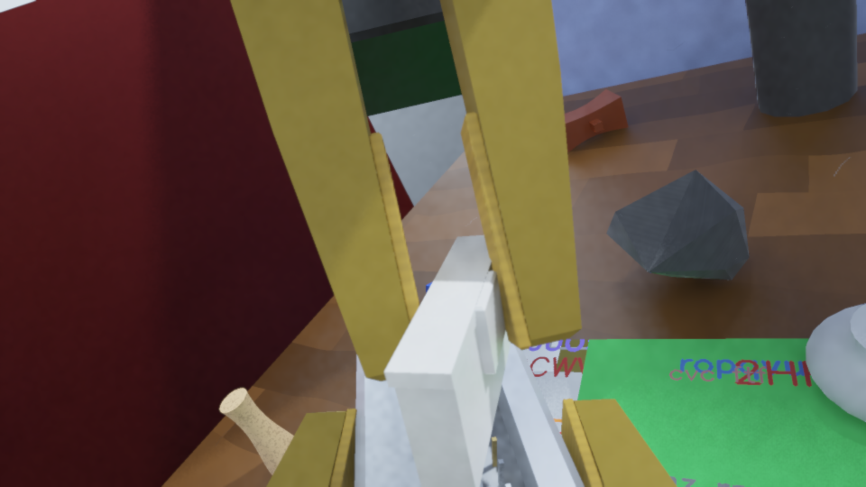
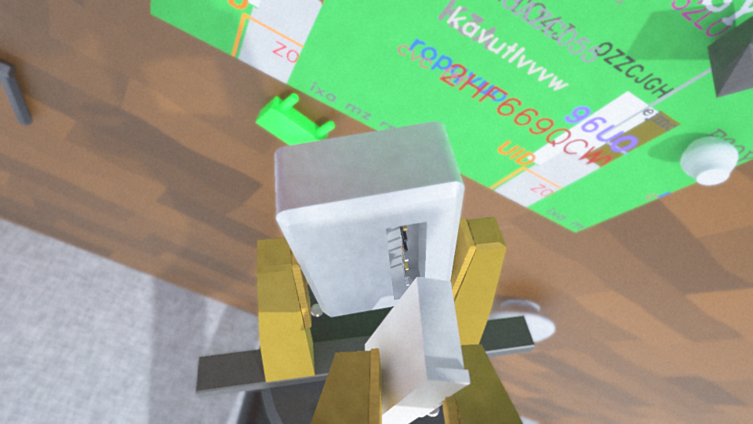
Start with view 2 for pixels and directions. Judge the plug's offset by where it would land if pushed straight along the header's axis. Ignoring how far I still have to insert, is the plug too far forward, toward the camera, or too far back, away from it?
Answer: It's too far back.

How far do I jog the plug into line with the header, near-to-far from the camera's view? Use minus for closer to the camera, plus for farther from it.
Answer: -5 mm

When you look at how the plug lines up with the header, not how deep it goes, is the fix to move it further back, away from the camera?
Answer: No

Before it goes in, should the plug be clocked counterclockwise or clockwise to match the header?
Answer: counterclockwise

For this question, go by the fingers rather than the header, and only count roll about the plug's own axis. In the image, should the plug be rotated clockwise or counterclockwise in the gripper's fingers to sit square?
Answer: counterclockwise

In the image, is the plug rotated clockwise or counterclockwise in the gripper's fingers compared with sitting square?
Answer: clockwise

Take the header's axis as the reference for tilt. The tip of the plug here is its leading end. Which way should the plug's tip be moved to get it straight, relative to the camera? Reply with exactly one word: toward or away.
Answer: toward

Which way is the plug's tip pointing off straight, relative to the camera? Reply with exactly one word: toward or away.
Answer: away

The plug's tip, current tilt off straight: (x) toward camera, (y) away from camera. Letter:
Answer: y

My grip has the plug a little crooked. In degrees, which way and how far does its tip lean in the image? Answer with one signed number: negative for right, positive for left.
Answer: -6°

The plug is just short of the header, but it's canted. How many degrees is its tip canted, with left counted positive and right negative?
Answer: -6°

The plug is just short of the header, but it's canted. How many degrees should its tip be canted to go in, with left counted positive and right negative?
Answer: +6°

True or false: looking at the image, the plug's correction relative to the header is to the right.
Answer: True

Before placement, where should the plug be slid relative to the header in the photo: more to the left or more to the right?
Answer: It should be slid more to the right.
